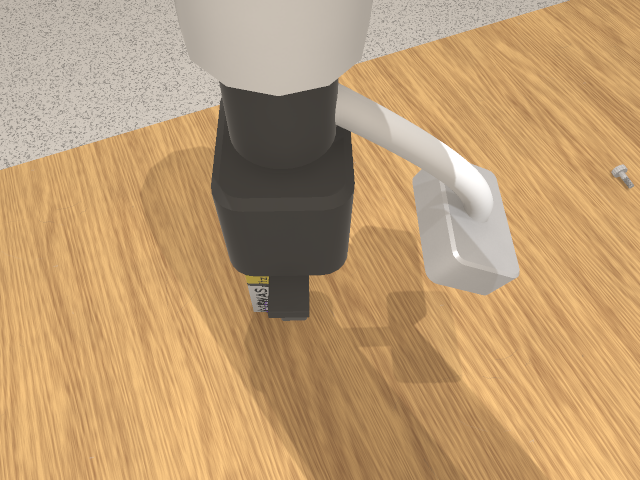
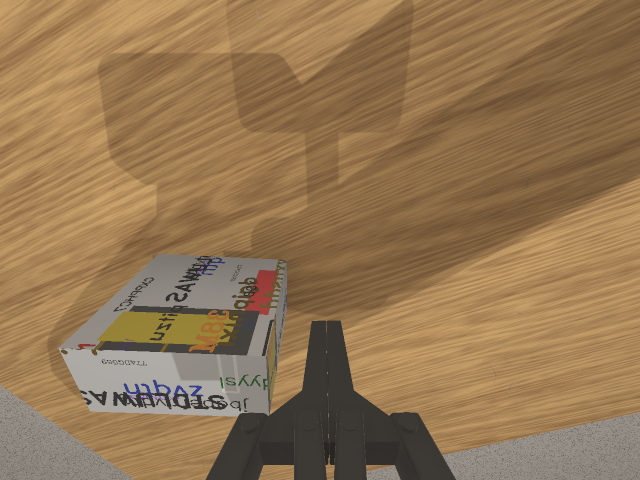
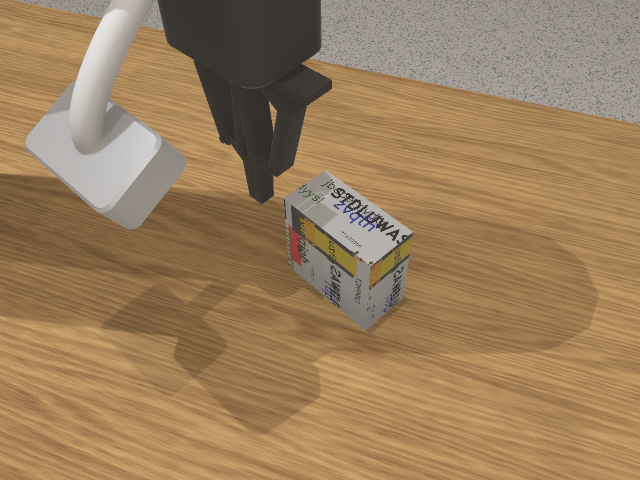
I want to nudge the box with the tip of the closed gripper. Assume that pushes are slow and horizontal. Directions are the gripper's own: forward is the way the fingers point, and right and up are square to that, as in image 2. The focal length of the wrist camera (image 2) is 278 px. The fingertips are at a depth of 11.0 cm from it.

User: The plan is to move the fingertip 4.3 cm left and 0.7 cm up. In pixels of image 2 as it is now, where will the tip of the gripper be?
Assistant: (214, 317)

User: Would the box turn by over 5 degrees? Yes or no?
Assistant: Yes

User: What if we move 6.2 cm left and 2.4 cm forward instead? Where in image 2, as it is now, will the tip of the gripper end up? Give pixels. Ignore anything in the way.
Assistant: (193, 294)

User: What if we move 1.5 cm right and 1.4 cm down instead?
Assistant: (361, 356)
